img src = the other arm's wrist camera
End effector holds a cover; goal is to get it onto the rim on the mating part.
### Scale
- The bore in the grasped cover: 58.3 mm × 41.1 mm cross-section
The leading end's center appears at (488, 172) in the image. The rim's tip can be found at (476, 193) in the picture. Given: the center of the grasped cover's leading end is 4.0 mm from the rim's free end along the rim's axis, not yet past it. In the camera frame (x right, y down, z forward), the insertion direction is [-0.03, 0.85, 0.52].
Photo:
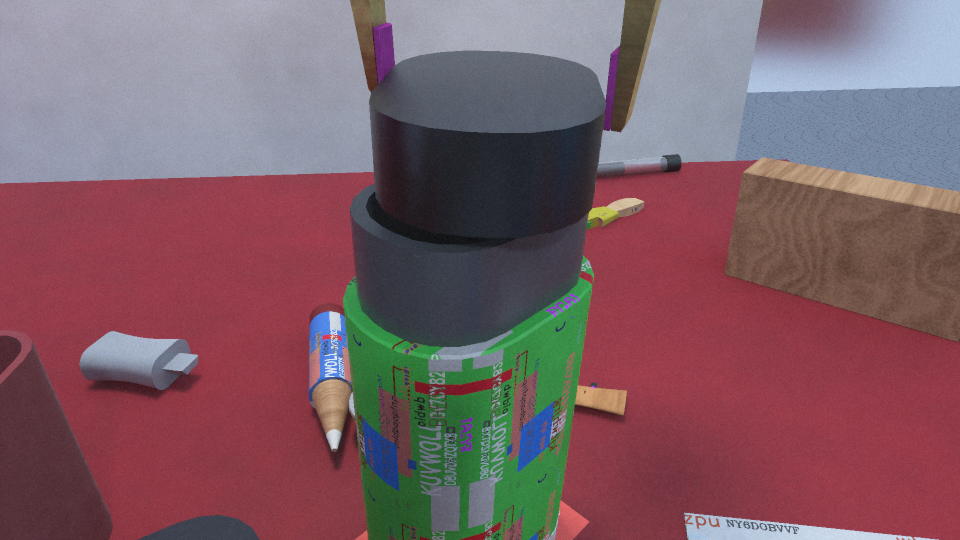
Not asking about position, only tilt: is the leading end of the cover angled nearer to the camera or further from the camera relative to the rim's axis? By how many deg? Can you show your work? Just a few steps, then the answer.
If it were straight, the cover would be seen about 68° from end-on
It's seen about 68° from end-on
Its back end leans 68 - 68 = 0°
Answer: 0°
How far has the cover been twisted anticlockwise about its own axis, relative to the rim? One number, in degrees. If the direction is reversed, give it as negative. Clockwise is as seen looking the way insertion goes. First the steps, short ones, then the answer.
Across its leading end, its midline runs from (388, 167) to (590, 178)
Matched to the rim, that would run from (420, 146) to (569, 204)
So it's rolled about 39° anticlockwise
Answer: +39
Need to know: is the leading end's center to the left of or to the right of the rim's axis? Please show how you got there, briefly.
Leading end at (488, 172), rim at (476, 193)
Gap along the axis ≈ 4.0 mm
Pushed straight on, it lands at (487, 189)
Its miss has a component of 11.3 px to the right
Scale that way ≈ 4.41 px/mm
Offset = 11.3 / 4.41 = 2.6 mm
Answer: Right
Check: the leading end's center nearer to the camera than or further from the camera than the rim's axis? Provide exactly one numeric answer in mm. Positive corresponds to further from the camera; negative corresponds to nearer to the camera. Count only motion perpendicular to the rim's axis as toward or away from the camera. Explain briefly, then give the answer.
Leading end at (488, 172), rim at (476, 193)
Gap along the axis ≈ 4.0 mm
Pushed straight on, it lands at (487, 189)
Its miss has a component of 5.0 px further from the camera
Scale that way ≈ 1.82 px/mm
Offset = 5.0 / 1.82 = 2.7 mm
Answer: +2.7
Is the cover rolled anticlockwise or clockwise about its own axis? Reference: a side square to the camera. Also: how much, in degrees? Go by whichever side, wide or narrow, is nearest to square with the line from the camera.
3° clockwise
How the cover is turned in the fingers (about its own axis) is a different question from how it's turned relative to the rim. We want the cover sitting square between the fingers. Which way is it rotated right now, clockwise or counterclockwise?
Right now it's rotated counterclockwise, by 20°.
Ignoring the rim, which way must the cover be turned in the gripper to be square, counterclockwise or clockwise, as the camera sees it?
It must be turned clockwise in the gripper.
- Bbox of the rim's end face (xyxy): [350, 151, 590, 252]
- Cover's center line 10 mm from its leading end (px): (489, 129)
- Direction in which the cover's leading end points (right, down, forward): [-0.03, 0.85, 0.52]
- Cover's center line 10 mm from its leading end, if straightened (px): (489, 129)
